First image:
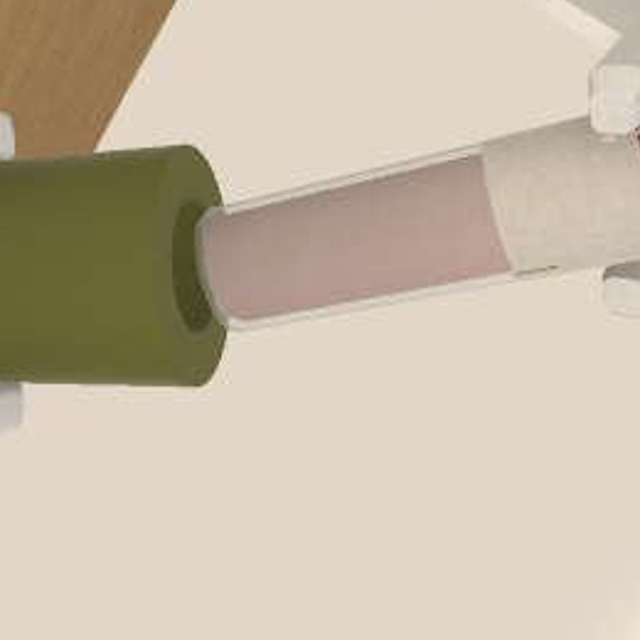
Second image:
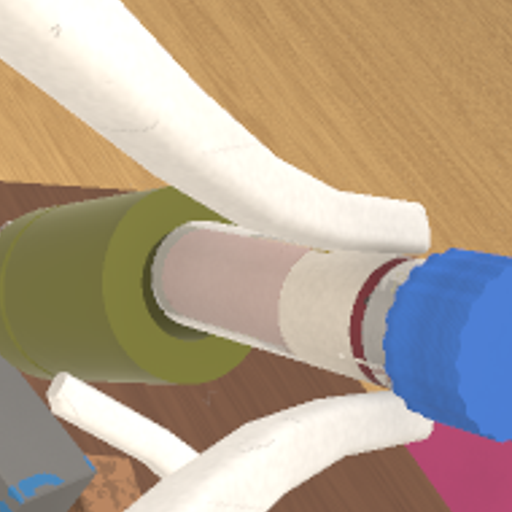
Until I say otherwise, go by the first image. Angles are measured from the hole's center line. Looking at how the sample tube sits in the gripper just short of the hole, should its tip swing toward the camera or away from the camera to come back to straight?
Its tip should swing 2° toward the camera.
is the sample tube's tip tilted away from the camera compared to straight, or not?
yes
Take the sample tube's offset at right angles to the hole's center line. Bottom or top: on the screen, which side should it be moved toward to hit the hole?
top
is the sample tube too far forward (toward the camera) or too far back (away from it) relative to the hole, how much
too far back, 1.4 mm
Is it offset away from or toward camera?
Away
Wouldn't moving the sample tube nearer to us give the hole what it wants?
Yes
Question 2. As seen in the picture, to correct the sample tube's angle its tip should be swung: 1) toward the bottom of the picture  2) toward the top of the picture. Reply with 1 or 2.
2
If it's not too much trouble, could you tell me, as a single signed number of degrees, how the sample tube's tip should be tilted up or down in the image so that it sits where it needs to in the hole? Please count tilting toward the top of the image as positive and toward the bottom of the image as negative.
+10°
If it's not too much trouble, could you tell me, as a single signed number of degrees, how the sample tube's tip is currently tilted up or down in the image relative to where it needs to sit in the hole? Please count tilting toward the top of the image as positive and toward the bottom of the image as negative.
-10°
